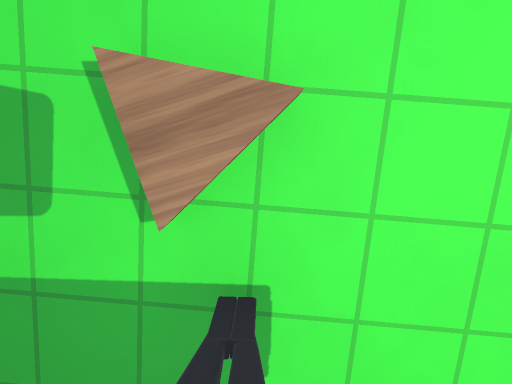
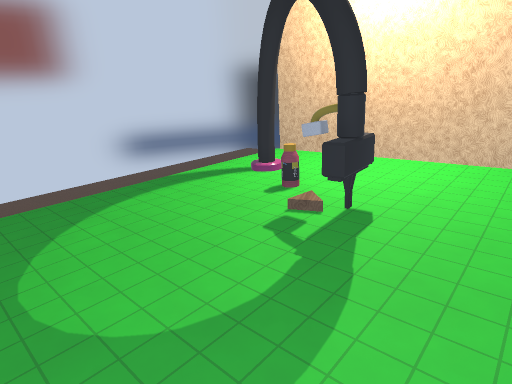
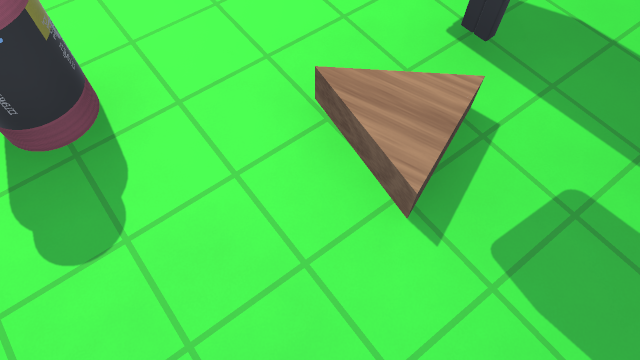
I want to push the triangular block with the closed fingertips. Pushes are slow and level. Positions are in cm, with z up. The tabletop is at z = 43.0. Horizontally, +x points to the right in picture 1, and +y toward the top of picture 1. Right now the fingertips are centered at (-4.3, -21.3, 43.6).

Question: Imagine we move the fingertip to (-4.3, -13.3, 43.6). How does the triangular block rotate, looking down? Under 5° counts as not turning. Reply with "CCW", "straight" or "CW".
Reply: CCW
